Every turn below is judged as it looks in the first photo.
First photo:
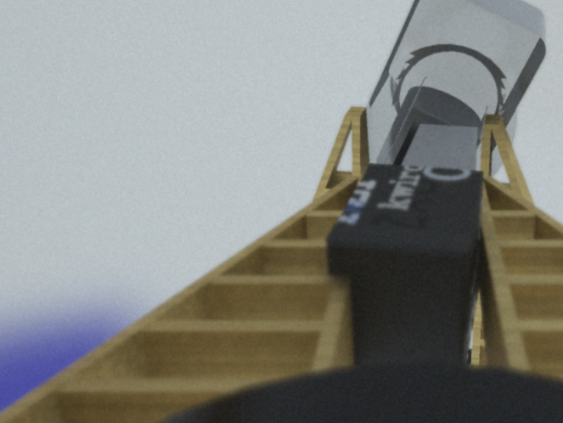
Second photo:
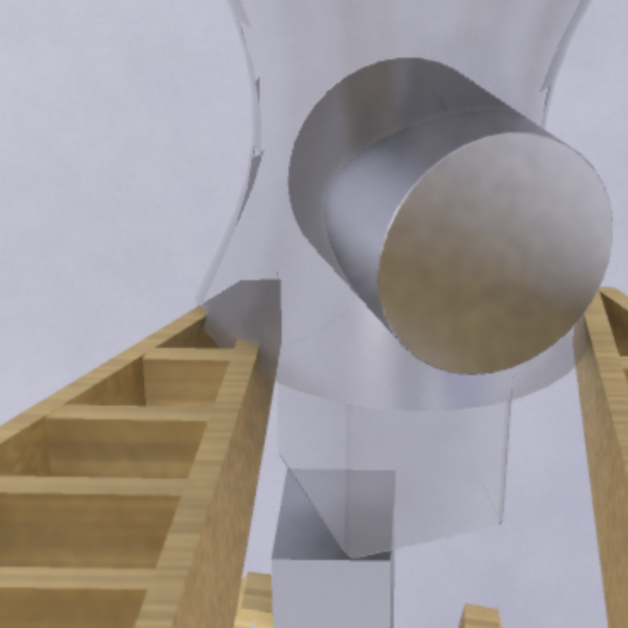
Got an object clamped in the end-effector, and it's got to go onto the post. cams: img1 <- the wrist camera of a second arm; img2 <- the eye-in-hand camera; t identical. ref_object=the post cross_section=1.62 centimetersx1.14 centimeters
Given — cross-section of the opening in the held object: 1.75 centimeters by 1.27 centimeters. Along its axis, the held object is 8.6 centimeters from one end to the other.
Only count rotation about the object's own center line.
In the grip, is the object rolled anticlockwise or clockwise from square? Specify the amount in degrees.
clockwise, 24 deg
